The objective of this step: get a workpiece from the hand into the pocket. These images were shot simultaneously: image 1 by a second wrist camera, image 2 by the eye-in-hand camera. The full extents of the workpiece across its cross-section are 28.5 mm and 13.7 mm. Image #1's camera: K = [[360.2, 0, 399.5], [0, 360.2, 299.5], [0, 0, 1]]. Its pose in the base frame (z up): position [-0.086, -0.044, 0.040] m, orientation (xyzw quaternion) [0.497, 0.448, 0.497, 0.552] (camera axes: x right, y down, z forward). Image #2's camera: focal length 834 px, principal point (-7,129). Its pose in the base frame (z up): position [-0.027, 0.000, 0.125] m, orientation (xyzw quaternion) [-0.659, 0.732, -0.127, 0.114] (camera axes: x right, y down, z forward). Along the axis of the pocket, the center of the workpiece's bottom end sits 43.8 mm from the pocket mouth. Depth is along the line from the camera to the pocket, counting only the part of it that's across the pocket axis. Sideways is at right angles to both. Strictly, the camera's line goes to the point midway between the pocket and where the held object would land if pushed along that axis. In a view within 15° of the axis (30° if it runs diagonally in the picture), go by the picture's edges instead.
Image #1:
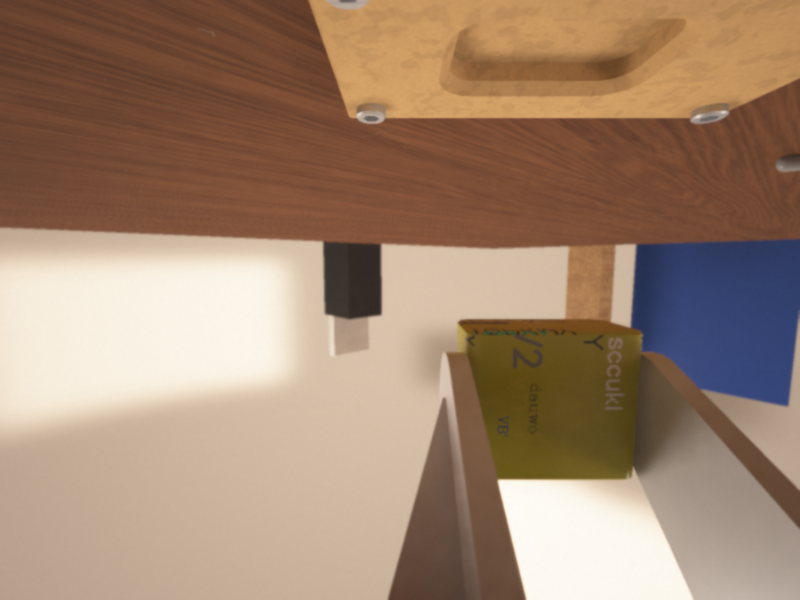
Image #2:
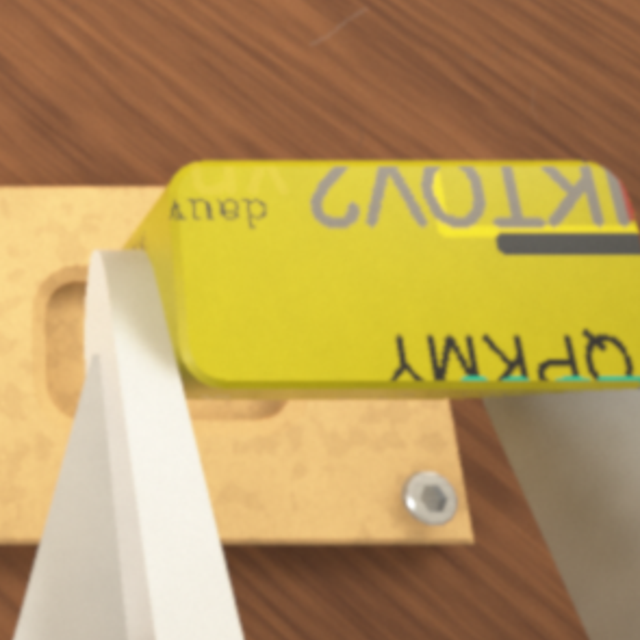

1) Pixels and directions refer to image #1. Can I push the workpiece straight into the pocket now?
Yes. It's lined up and straight, so slide it straight in.

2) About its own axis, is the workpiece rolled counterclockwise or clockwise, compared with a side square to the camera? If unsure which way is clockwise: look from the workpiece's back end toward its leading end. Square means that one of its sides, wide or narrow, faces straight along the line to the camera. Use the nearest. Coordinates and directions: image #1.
Clockwise

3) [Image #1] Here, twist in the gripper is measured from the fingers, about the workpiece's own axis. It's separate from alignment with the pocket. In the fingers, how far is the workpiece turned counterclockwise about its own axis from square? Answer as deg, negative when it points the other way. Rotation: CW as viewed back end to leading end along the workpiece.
0
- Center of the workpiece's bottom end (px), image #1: (542,324)
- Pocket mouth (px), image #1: (554,64)
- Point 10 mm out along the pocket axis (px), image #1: (552,127)
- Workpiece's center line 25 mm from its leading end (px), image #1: (536,459)
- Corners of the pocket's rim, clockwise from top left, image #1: (463,28), (703,28), (621,91), (446,91)
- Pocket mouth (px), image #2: (168,347)
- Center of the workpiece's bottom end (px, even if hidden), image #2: (278,318)
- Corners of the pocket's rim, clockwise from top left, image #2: (44,278), (283,278), (300,420), (47,420)
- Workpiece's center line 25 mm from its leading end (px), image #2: (414,268)
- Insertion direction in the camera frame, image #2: [0.00, 0.34, 0.94]
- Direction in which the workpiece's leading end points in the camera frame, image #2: [0.00, 0.33, 0.94]
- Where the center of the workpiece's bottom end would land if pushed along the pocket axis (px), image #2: (175,357)
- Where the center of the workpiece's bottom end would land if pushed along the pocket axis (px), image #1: (553,60)

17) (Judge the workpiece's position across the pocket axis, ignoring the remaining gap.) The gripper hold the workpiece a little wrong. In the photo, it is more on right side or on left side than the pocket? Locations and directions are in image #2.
Right side

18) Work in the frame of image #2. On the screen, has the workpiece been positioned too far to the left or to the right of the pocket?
It has been positioned too far to the right.

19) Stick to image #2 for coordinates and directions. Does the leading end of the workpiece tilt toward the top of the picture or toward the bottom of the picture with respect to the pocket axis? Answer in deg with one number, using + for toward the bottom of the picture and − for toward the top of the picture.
0
